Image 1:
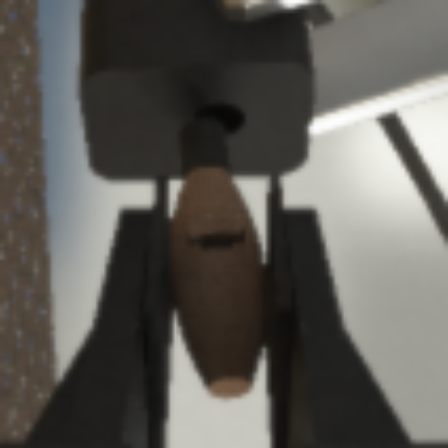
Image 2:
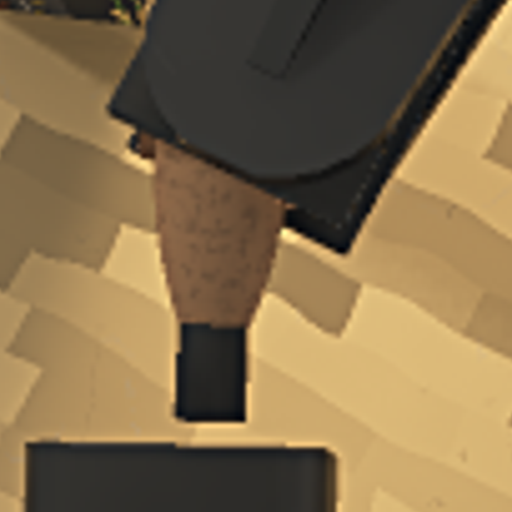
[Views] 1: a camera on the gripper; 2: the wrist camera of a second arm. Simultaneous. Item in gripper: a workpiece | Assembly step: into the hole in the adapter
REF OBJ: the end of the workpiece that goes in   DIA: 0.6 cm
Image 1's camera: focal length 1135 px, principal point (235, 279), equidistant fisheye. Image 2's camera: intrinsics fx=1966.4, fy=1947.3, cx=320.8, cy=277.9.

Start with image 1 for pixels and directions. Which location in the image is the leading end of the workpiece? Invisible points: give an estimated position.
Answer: (201, 132)
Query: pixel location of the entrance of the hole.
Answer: (219, 120)
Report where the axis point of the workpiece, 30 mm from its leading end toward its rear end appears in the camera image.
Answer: (223, 331)
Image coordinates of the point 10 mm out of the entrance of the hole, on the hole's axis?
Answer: (223, 181)
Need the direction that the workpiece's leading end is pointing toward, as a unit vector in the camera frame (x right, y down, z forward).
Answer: [-0.10, -0.83, 0.54]
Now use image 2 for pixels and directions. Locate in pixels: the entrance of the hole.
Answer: (200, 448)
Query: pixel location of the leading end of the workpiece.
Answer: (209, 422)
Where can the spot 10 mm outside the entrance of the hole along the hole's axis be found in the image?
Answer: (203, 329)
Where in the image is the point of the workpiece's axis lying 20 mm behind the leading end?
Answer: (220, 187)
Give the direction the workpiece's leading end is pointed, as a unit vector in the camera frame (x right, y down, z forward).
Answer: [-0.04, 1.00, -0.08]
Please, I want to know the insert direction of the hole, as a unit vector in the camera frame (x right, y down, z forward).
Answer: [-0.02, 0.99, -0.12]
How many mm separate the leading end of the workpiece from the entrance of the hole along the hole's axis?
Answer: 2.3 mm
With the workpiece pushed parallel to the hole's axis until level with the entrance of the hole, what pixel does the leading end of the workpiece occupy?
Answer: (208, 449)
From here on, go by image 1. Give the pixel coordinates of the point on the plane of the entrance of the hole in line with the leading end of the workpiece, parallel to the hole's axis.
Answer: (201, 119)
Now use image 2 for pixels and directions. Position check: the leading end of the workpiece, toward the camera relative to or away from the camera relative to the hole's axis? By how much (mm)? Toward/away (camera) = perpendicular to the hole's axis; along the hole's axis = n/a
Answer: away, 2.3 mm
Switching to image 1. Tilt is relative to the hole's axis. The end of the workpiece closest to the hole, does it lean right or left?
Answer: It leans left.
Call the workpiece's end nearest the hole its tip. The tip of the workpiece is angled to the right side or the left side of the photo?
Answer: It is angled to the left side.
